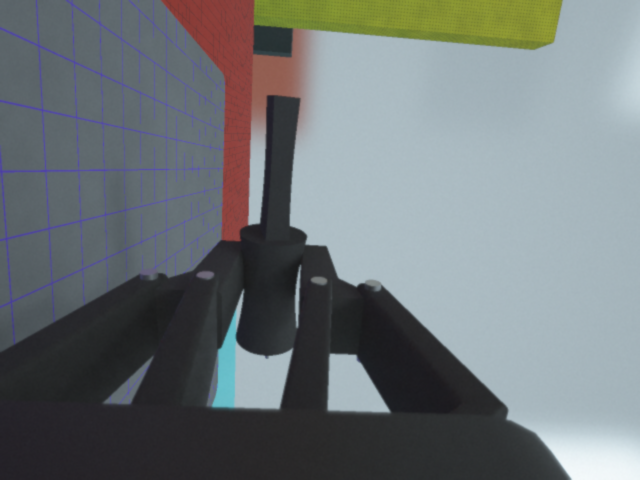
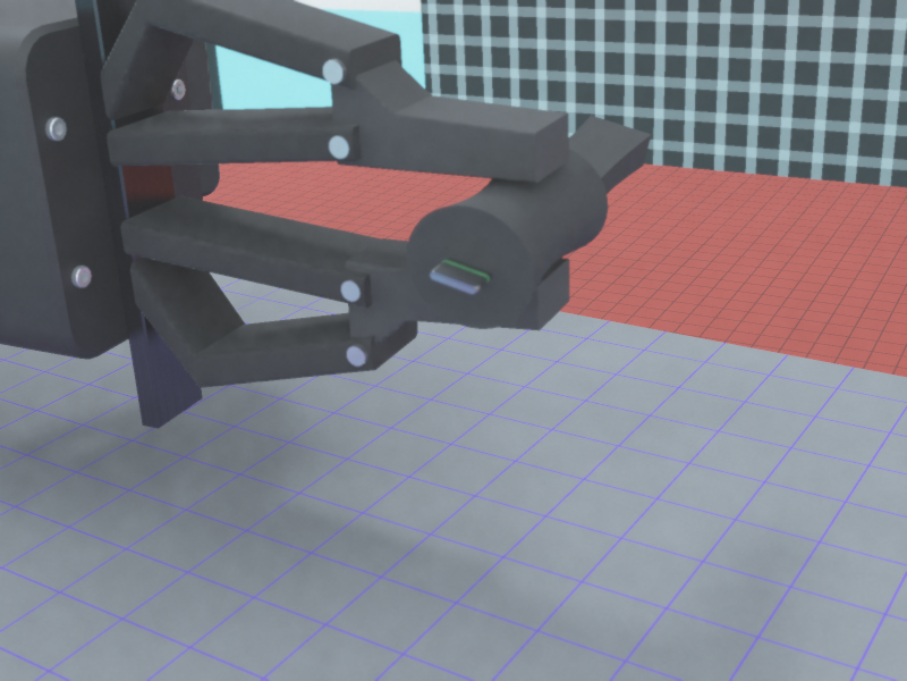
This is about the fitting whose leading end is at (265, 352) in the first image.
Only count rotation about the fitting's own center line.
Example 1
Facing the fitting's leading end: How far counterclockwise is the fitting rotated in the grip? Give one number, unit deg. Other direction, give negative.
-14.1

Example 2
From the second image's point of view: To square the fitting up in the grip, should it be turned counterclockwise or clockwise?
Counterclockwise

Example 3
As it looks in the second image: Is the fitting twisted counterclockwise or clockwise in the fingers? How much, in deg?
Clockwise, 14.1°
